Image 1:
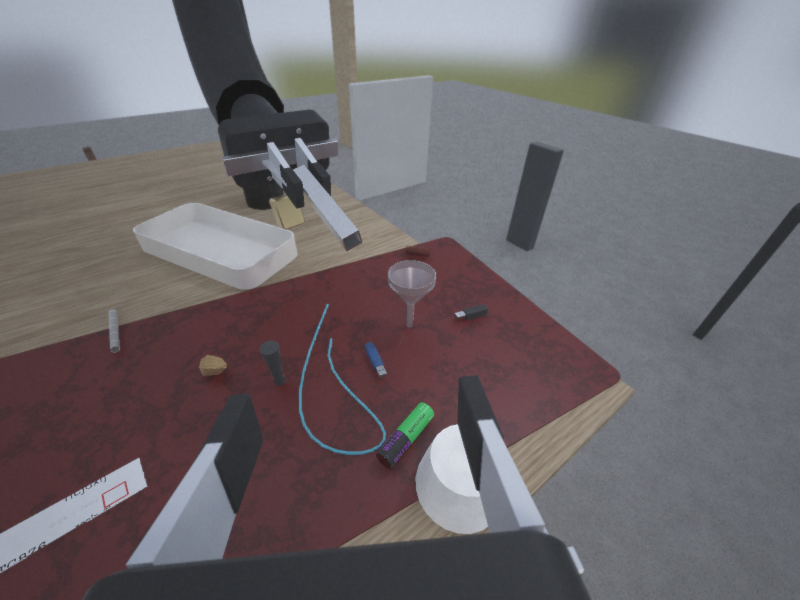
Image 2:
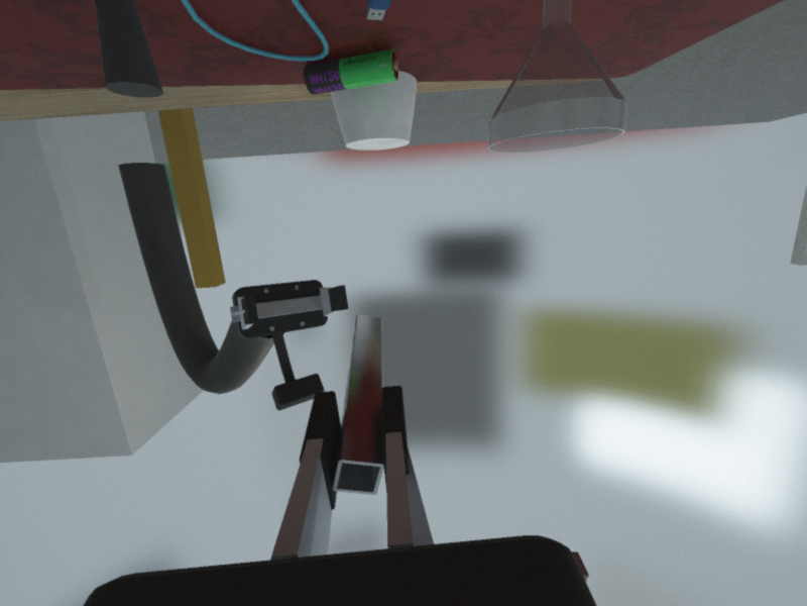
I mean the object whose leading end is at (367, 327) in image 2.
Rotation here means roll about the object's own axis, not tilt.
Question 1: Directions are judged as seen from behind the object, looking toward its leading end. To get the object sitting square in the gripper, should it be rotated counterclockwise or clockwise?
Counterclockwise
